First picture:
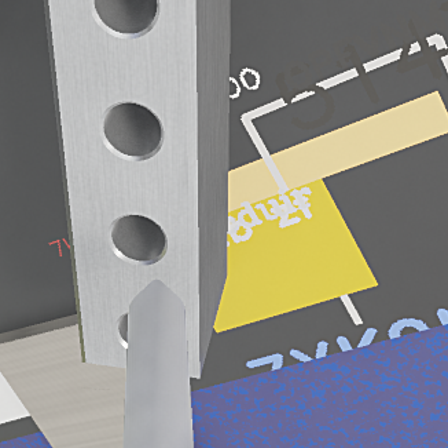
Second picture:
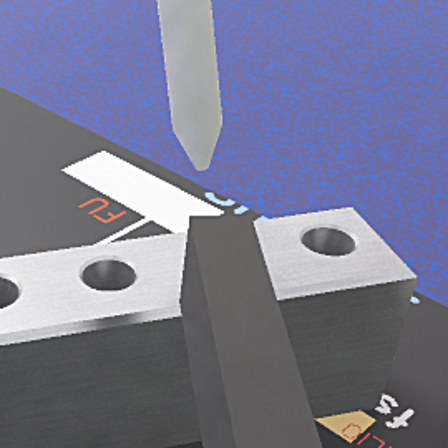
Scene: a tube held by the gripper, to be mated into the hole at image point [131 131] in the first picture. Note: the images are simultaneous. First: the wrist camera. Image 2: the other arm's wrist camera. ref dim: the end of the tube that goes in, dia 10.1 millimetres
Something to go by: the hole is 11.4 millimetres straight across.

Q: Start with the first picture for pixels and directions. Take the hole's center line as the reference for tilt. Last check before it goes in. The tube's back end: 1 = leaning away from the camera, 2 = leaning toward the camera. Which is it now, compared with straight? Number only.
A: 2
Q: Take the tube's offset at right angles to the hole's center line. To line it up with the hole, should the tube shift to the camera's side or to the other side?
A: the camera's side
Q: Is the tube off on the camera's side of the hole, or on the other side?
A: the other side
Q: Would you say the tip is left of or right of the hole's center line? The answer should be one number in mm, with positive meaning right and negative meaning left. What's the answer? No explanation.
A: +16
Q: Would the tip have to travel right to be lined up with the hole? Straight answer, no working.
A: no
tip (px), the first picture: (156, 285)
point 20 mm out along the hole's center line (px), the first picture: (102, 186)
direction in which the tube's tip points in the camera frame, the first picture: [0.00, -0.46, 0.89]
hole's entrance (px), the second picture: (108, 272)
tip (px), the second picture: (202, 168)
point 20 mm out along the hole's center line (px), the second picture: (109, 190)
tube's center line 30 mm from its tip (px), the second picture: (186, 20)
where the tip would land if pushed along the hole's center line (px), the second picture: (196, 237)
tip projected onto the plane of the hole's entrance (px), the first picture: (175, 232)
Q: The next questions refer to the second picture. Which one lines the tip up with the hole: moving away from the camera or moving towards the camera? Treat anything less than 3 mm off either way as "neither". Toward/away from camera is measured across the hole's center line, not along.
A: towards
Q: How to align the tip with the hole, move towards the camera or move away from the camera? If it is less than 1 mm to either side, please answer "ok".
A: towards
